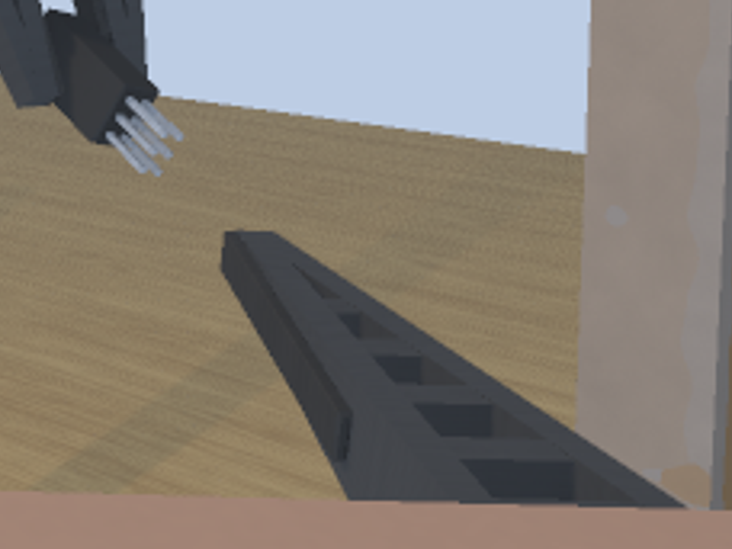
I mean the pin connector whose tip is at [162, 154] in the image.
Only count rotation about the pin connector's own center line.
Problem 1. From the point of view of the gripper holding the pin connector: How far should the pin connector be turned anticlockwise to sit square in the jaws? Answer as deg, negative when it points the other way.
-16
